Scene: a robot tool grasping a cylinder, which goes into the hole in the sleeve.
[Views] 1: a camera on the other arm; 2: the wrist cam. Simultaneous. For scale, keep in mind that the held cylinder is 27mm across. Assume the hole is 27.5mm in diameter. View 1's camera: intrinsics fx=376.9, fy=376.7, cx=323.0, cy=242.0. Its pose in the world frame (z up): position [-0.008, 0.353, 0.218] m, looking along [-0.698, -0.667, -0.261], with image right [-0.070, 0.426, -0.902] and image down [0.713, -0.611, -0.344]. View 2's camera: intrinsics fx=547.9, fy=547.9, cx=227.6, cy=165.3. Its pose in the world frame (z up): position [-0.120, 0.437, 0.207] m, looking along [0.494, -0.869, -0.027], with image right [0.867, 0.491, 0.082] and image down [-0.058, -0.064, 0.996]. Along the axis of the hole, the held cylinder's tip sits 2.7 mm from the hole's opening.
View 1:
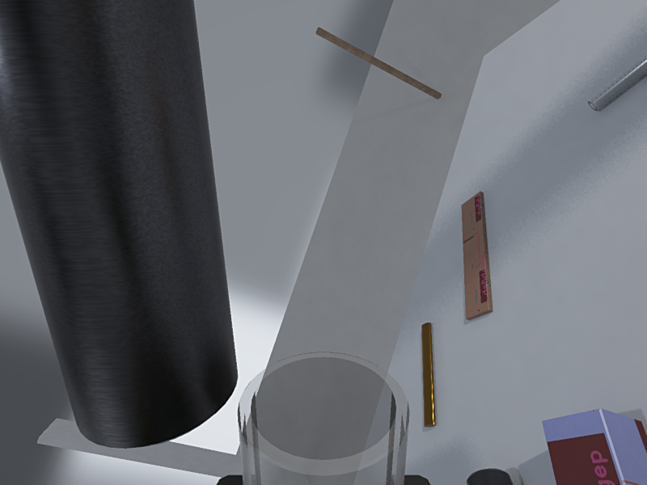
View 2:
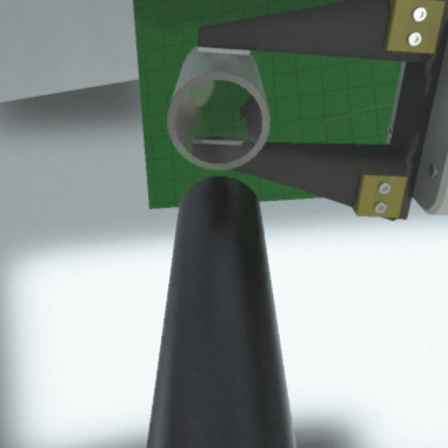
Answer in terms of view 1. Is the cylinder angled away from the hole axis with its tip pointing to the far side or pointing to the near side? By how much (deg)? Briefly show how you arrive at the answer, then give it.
If it were straight, the cylinder would be seen about 54° from end-on
It's seen about 54° from end-on
Its back end leans 54 - 54 = 0°
So: 0°
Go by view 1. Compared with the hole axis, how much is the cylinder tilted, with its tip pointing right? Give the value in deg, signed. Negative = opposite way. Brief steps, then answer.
Tip at [164, 395]
50 mm back along its center line: [108, 107]
If it were straight, that would be at [120, 107]
The difference has a component of 12.2 px left
At about 7.64 px/mm, that's 12.2 / 7.64 = 1.6 mm
Its back end leans asin(1.6 / 50) = 2° that way, so its tip points right
So: 2
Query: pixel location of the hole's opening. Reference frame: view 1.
[323, 399]
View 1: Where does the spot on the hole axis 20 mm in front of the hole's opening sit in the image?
[323, 304]
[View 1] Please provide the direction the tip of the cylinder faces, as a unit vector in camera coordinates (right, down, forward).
[0.03, 0.95, 0.31]
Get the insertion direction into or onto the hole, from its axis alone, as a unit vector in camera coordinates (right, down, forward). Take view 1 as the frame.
[0.00, 0.95, 0.30]
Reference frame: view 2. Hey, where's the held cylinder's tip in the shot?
[219, 210]
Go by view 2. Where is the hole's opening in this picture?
[218, 123]
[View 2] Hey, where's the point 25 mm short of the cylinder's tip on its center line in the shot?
[219, 252]
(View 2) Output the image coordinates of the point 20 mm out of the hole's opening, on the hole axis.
[218, 145]
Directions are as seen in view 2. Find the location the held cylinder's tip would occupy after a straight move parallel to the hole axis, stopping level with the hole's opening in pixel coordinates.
[219, 207]
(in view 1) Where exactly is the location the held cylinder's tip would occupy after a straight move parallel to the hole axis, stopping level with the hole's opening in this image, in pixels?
[166, 407]
